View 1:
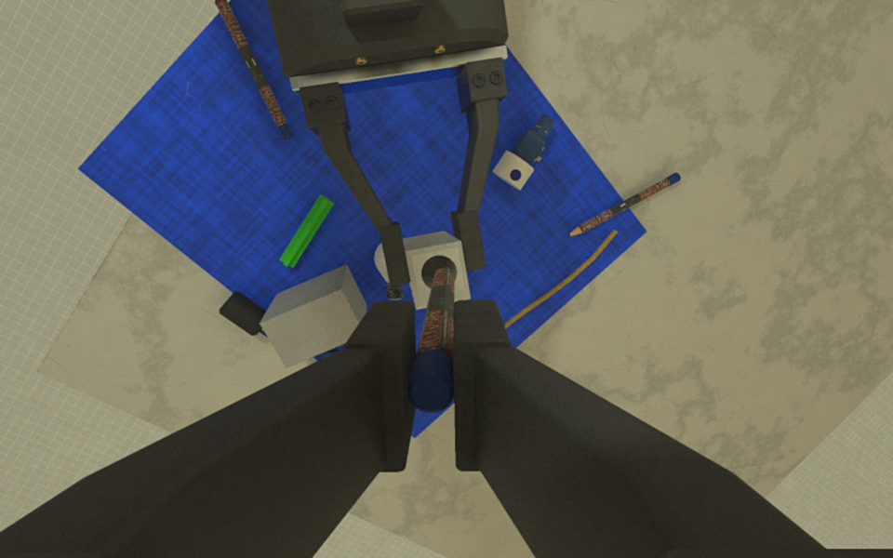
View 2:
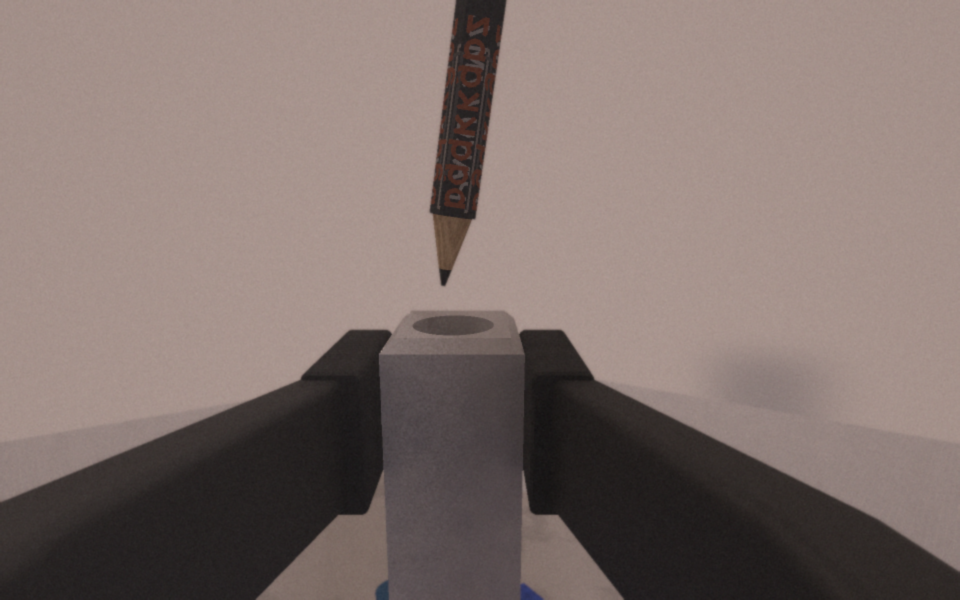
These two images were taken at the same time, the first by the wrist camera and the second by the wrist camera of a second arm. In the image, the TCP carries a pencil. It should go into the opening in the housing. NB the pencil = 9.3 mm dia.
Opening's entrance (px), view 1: (439, 273)
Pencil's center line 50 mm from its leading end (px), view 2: (478, 23)
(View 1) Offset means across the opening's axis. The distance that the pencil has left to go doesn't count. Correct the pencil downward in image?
Yes
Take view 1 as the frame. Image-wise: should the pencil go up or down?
Down
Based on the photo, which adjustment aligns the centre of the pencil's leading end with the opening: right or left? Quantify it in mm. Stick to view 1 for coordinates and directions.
Left, 1.5 mm
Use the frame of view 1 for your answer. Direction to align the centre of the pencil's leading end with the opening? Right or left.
Left
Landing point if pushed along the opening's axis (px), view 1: (442, 267)
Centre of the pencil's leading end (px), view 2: (443, 285)
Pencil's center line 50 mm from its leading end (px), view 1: (441, 297)
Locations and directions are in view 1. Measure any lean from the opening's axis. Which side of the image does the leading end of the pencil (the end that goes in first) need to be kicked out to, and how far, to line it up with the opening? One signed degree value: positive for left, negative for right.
8°
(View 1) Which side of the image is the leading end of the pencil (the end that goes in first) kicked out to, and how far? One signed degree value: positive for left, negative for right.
-8°
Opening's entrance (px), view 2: (453, 324)
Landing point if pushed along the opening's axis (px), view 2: (443, 327)
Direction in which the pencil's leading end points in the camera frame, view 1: [0.02, -0.21, 0.98]
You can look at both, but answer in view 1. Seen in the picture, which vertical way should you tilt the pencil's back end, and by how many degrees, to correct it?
Up, 2°
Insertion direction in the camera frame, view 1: [-0.12, -0.17, 0.98]
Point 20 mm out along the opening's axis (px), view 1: (444, 280)
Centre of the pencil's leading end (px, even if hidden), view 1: (444, 270)
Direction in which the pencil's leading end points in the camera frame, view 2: [-0.14, 0.97, 0.18]
